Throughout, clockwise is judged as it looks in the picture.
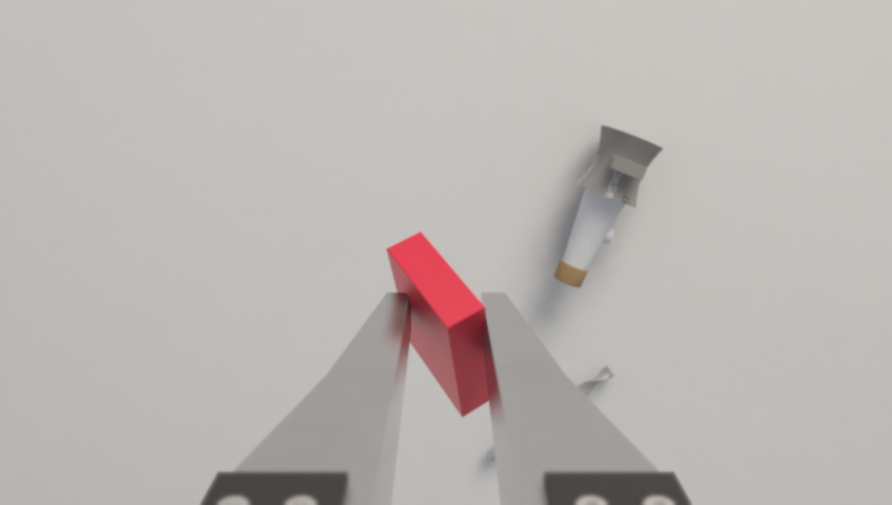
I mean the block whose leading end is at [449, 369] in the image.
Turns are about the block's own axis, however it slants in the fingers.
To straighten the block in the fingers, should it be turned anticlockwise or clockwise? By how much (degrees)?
31 degrees clockwise

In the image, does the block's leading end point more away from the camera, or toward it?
away
